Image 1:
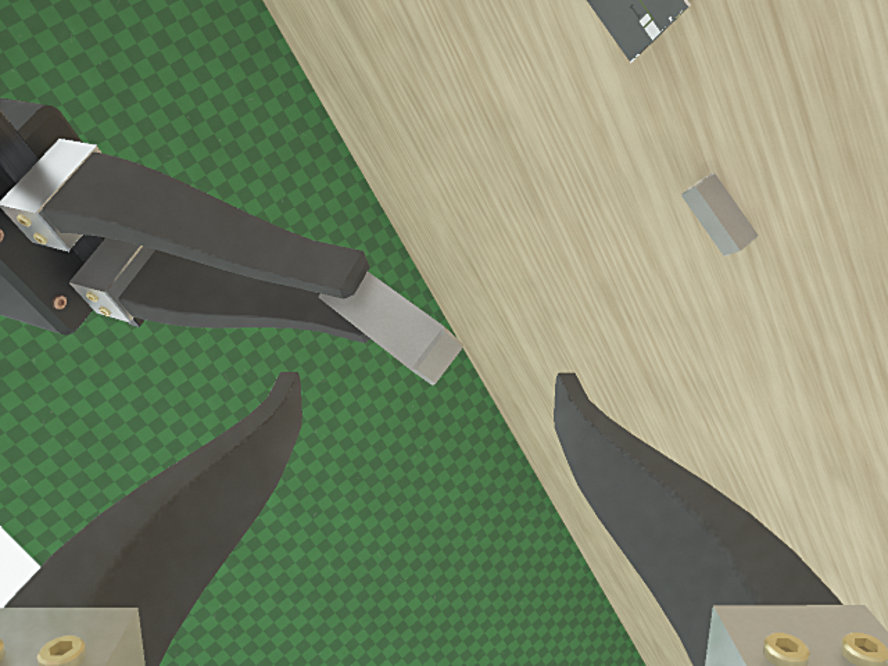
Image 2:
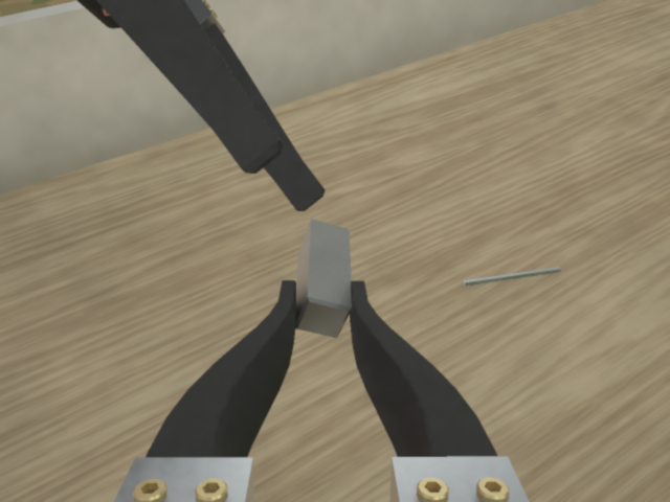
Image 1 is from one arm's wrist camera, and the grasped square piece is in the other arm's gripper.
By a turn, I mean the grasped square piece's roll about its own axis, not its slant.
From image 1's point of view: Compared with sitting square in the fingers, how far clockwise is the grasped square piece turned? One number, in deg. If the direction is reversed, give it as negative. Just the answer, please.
-18
